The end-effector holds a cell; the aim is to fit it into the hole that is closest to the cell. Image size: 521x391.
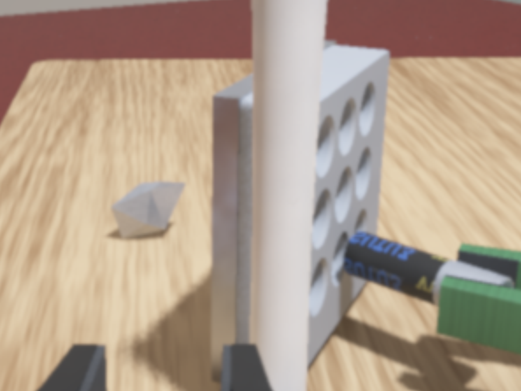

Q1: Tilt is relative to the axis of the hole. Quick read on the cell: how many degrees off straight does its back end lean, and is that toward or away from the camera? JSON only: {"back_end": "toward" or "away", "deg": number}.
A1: {"back_end": "toward", "deg": 18}
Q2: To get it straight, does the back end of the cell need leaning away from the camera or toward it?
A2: Away from the camera
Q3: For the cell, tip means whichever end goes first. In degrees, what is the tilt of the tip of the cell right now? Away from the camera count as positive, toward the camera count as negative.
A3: +18°
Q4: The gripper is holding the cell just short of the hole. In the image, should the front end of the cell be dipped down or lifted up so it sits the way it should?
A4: down
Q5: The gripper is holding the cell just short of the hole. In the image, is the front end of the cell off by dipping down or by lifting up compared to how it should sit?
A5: up
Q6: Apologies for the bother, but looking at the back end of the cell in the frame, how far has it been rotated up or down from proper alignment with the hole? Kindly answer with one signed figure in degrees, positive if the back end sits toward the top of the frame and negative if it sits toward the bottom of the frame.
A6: -8°
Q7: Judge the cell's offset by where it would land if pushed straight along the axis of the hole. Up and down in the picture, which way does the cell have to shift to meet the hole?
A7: Down
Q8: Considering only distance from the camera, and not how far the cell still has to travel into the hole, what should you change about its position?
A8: Move it closer to the camera
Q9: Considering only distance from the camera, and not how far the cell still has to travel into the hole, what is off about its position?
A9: It is too far from the camera
